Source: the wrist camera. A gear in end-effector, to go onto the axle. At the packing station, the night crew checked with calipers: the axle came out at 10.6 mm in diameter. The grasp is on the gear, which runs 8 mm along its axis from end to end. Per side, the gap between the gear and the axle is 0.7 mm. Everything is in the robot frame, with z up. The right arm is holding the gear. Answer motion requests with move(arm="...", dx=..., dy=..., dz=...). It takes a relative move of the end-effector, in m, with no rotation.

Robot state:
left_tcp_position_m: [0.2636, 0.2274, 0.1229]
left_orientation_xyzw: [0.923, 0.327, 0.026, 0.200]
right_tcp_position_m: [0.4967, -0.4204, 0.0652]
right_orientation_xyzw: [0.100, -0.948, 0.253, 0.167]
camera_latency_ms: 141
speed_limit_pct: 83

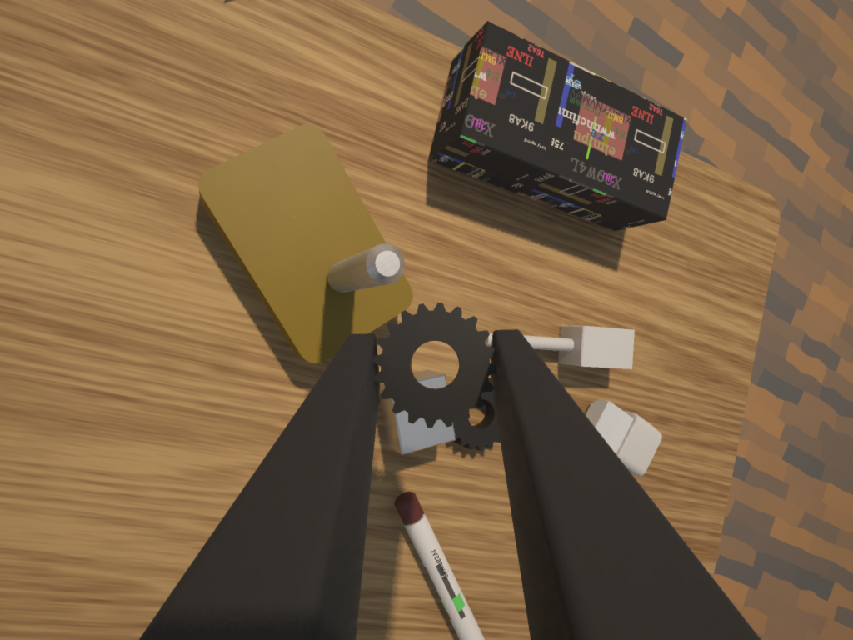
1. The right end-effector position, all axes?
[0.4967, -0.4204, 0.0652]
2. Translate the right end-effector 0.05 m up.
move(arm="right", dx=0.0000, dy=0.0000, dz=0.0500)
